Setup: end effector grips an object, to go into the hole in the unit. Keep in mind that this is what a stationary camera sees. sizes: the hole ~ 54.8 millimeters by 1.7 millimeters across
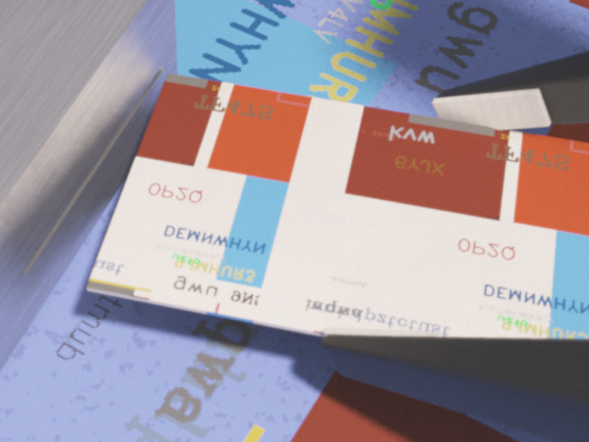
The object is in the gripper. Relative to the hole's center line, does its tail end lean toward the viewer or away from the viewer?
away
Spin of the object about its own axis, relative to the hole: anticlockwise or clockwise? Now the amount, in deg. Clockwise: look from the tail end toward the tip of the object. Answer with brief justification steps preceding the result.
Across its tip, its midline runs from x=88, y=282 to x=165, y=79
Matched to the hole, that would run from x=88, y=284 to x=165, y=76
So it's rolled about 2° clockwise
Answer: clockwise, 2 degrees
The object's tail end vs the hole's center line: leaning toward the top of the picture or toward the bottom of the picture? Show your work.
Tip at x=129, y=173
50 mm back along its center line: x=397, y=221
If it were straight, that would be at x=383, y=265
The difference has a component of 46.0 px toward the top of the picture
At about 5.63 px/mm, that's 46.0 / 5.63 = 8.2 mm
Its tail end leans asin(8.2 / 50) = 9° that way, so its tip points toward the bottom of the picture
Answer: up
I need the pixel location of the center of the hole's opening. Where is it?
x=98, y=163
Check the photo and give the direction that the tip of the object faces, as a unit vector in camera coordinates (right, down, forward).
[-0.97, -0.18, 0.13]
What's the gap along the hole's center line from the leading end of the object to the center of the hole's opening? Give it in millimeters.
6.6 mm
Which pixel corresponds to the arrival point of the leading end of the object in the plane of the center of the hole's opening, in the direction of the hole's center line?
x=98, y=162
